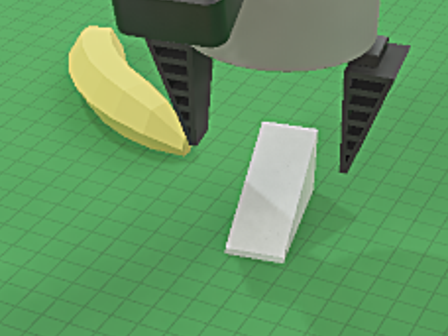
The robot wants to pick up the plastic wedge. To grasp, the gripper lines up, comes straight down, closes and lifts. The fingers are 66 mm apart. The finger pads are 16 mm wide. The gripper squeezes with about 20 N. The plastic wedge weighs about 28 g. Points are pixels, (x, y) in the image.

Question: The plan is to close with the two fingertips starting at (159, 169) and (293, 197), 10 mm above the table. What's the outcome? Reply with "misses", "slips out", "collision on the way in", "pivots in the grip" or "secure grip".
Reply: collision on the way in
